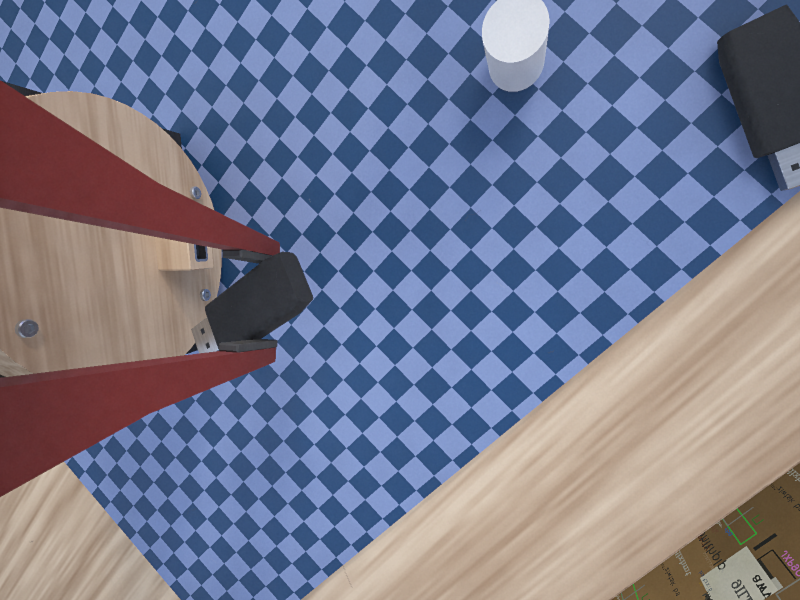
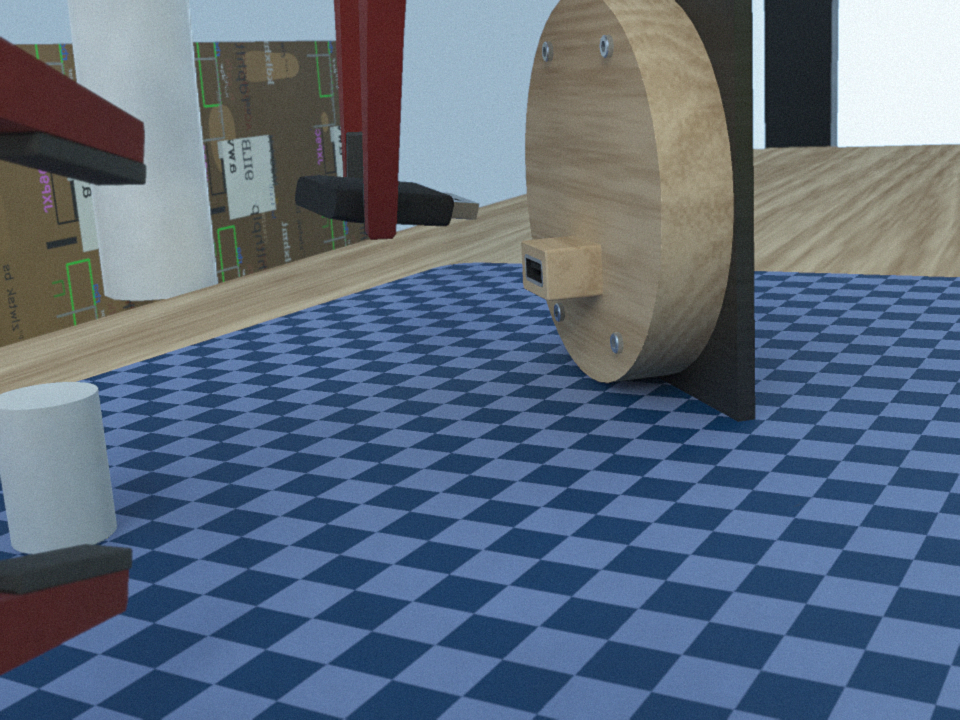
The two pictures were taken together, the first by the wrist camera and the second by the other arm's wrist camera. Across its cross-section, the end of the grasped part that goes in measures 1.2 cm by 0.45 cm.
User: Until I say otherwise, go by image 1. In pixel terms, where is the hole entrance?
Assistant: (200, 242)
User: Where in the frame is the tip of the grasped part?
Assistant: (201, 344)
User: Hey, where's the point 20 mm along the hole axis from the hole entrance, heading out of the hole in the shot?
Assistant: (247, 240)
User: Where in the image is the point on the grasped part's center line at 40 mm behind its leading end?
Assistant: (275, 291)
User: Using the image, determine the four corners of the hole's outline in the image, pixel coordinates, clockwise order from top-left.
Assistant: (193, 225), (203, 225), (206, 258), (197, 259)
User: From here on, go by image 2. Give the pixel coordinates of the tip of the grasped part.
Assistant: (463, 206)
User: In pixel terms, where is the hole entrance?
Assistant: (533, 270)
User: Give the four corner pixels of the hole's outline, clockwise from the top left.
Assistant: (525, 257), (541, 264), (542, 283), (526, 276)
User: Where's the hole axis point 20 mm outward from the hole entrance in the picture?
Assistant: (455, 278)
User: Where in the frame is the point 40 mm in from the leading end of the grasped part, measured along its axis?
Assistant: (346, 199)
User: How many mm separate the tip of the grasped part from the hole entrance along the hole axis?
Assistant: 8.0 mm
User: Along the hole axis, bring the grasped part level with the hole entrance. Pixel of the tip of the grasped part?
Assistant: (491, 203)
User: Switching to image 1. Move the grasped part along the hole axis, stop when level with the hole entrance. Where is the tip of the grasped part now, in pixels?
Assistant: (182, 343)
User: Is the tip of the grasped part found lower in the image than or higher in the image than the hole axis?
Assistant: lower
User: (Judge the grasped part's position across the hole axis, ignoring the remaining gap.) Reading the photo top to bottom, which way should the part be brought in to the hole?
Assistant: Toward the top
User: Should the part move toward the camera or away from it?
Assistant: away
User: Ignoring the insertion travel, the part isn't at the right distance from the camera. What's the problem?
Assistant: It's too close to the camera.
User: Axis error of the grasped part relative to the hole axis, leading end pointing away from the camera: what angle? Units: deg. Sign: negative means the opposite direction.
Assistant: 14
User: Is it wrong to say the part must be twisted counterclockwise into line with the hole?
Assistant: No
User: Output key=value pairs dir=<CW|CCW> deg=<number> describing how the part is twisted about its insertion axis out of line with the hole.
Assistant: dir=CW deg=10
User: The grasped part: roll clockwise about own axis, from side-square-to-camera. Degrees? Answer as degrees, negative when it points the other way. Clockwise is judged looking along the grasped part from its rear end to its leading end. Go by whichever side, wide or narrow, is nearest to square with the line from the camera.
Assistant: 24
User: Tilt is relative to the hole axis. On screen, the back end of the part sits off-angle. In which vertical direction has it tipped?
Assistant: Up
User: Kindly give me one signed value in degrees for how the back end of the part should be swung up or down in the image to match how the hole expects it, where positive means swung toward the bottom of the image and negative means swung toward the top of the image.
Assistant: +27°
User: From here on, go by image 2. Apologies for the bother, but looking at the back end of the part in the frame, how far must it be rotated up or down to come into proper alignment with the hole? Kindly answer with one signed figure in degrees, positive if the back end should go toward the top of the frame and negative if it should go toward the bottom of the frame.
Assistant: -5°
